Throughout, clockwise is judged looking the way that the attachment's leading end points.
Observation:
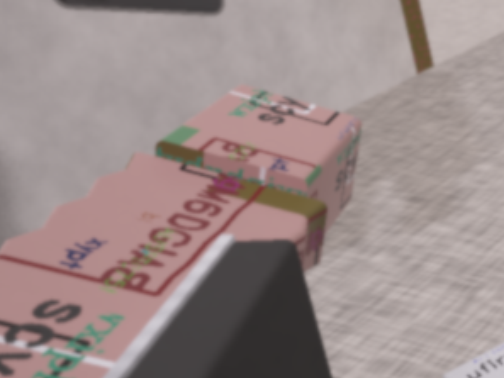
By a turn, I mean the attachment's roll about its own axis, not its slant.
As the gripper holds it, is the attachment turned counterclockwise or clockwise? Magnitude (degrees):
18° clockwise
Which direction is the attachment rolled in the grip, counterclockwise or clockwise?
clockwise
